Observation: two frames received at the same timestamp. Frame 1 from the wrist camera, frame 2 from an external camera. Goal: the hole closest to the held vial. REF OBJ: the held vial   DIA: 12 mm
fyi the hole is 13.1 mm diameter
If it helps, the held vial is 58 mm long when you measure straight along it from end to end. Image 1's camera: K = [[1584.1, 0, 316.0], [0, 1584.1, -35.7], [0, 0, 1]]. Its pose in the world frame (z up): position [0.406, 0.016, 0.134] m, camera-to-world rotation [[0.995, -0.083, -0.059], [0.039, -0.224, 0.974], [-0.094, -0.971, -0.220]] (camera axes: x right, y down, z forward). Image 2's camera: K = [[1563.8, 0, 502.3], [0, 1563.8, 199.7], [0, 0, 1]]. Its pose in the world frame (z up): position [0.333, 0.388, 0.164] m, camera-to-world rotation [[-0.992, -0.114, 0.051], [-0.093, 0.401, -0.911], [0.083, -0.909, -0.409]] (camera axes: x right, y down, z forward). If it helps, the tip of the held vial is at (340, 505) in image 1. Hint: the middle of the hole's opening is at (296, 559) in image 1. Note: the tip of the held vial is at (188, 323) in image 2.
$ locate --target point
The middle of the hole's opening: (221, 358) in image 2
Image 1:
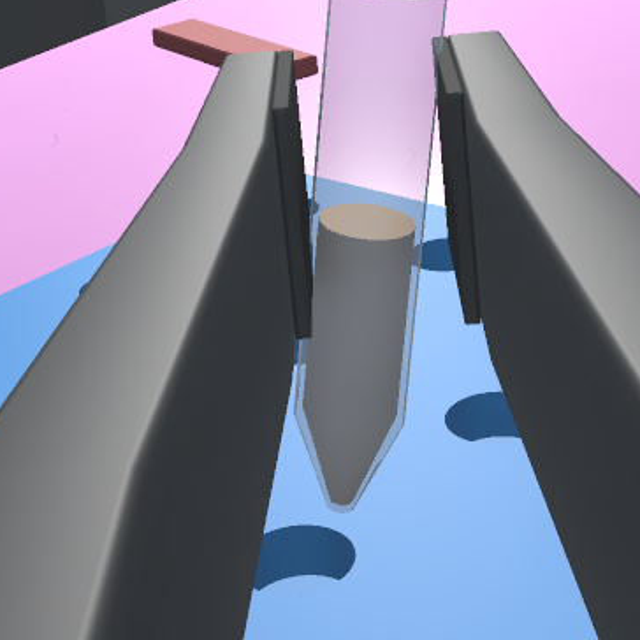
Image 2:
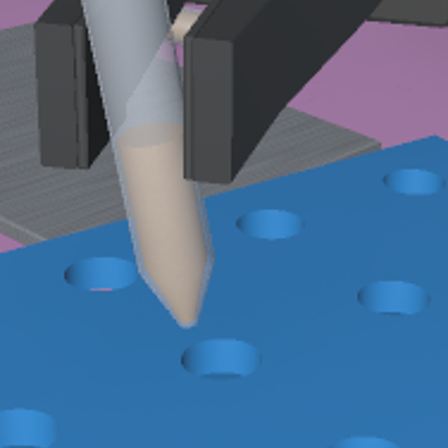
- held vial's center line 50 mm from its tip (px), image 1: (381, 63)
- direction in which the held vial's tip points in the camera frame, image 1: [-0.08, 0.97, 0.21]
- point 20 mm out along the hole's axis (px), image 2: (223, 248)
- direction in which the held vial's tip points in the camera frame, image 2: [0.09, 0.91, 0.41]
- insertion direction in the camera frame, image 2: [-0.08, 0.91, 0.41]
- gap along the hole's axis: 6.0 mm
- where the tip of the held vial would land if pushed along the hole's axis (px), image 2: (188, 355)
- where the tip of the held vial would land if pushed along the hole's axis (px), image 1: (345, 554)

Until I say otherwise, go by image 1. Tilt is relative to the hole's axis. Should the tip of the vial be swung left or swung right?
It should be swung right.

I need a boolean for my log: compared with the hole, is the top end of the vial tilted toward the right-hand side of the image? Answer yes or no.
yes
